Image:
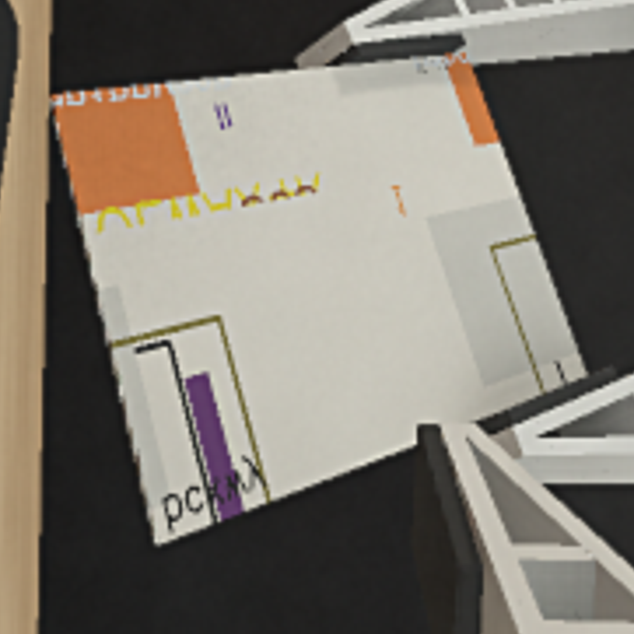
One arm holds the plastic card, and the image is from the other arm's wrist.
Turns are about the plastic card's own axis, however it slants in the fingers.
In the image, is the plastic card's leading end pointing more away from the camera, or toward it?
toward
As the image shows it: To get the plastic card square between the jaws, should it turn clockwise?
no
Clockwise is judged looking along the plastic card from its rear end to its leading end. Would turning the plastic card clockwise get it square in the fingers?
yes
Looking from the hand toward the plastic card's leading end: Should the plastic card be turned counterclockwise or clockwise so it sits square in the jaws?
clockwise
